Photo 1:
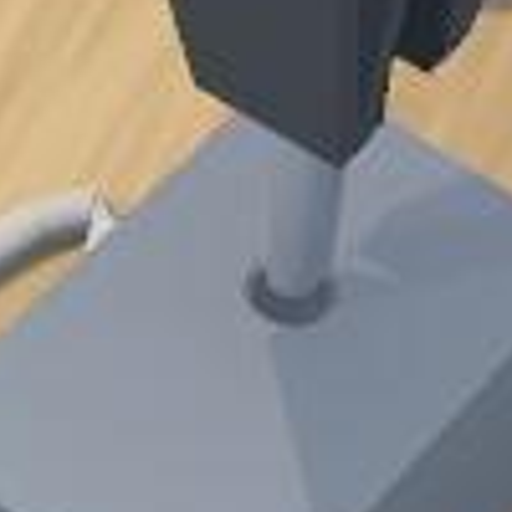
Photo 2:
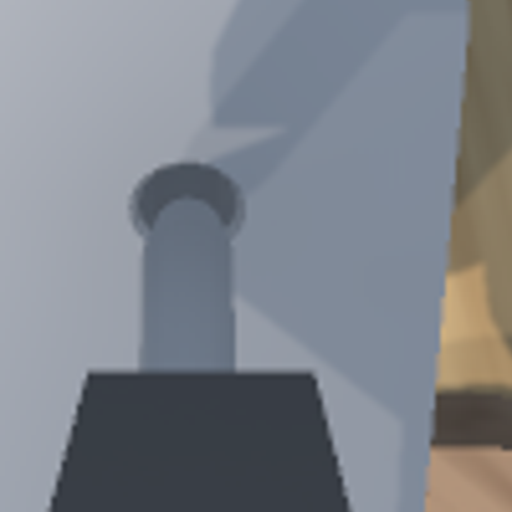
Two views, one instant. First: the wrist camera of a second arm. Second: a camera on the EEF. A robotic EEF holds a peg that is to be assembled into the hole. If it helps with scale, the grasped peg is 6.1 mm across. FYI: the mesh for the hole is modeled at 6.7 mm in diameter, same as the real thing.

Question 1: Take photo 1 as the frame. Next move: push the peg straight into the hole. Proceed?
Yes. It's lined up and straight, so slide it straight in.
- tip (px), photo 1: [292, 277]
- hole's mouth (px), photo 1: [290, 289]
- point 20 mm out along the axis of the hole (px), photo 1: [312, 129]
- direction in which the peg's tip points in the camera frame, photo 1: [-0.04, 0.65, 0.76]
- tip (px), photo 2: [188, 223]
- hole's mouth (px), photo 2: [187, 209]
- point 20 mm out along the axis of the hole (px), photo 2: [185, 395]
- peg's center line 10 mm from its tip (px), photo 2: [187, 314]
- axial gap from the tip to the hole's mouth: 2 mm
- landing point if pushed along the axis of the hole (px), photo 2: [188, 210]
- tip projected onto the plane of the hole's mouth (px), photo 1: [291, 289]

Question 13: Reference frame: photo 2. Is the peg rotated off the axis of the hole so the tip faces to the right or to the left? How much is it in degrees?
0.0 degrees
